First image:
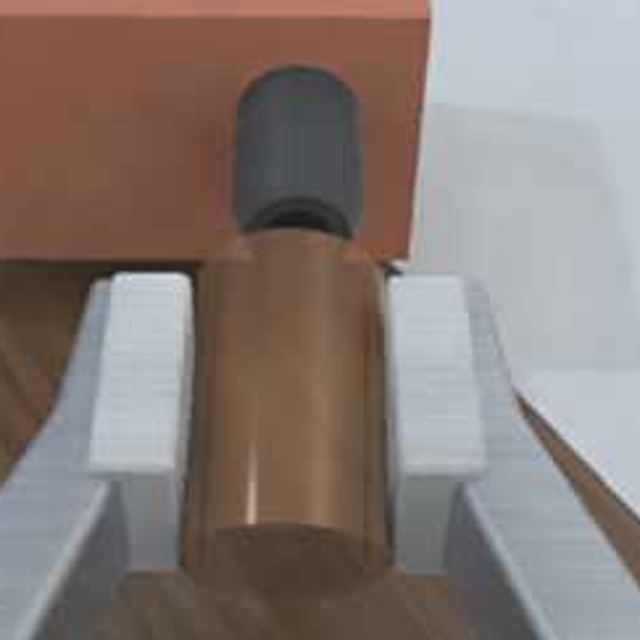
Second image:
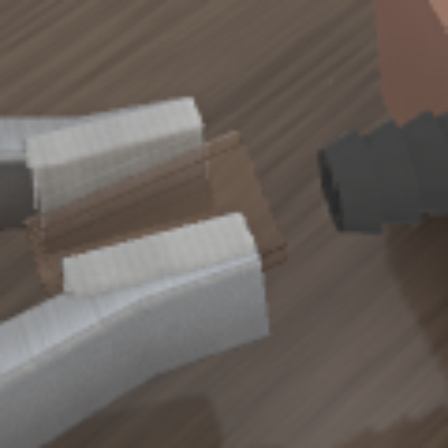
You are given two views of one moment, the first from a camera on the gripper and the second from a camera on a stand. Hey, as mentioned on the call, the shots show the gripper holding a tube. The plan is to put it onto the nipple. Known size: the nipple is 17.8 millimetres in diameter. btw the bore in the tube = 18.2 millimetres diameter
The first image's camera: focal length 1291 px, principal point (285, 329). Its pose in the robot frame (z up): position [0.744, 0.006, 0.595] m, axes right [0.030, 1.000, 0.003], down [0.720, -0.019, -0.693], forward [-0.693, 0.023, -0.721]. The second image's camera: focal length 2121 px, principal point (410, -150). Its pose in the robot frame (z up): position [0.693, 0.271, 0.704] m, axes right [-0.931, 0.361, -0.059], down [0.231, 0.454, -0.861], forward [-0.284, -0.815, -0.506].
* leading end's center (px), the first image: (291, 282)
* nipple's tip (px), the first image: (298, 237)
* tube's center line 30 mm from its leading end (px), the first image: (285, 509)
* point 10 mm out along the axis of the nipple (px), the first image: (298, 291)
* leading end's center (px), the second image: (264, 194)
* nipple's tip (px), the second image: (330, 191)
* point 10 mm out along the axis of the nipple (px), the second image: (271, 206)
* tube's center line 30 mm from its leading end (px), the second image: (89, 269)
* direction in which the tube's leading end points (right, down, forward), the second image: [0.92, -0.38, 0.13]
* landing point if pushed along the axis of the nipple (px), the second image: (328, 177)
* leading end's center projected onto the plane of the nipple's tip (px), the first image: (291, 223)

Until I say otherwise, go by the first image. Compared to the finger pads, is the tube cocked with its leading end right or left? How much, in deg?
right, 1°

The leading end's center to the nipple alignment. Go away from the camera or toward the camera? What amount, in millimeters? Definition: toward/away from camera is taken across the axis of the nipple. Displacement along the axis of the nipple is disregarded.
away, 2 mm

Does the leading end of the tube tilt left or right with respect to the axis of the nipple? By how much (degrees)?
right, 1°

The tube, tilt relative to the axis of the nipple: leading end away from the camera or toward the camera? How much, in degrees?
toward, 12°

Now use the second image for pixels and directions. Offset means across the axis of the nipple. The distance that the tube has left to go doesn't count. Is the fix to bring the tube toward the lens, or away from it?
Away from the lens, 1 mm.

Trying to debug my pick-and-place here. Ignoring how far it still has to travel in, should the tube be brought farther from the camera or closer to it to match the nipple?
Farther
